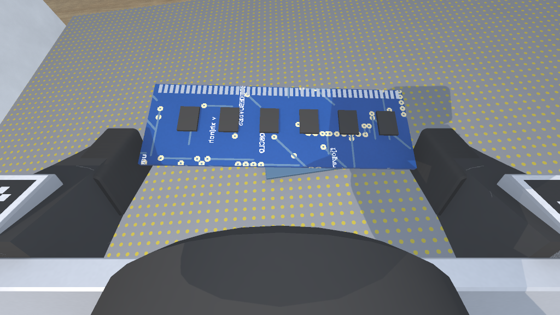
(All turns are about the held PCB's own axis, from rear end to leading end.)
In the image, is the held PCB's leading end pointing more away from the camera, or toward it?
Away
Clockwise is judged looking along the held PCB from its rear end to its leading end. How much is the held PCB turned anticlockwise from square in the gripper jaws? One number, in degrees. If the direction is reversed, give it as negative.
-2
